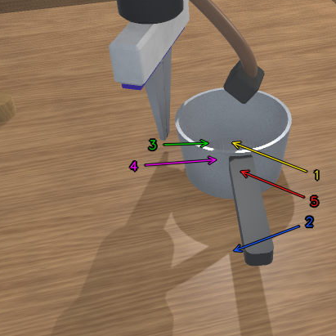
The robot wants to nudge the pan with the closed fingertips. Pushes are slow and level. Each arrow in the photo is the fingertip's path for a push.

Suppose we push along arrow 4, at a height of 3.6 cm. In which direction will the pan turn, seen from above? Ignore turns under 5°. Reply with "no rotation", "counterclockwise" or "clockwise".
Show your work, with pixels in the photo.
The push goes from (145, 165) to (215, 159).
In the photo, it goes mostly right.
The center of mass is at (234, 152). Projected to the push's height, it's at (234, 144).
The push's line passes below the center of mass.
Pushing right, below the center of mass, turns it counterclockwise.
Answer: counterclockwise
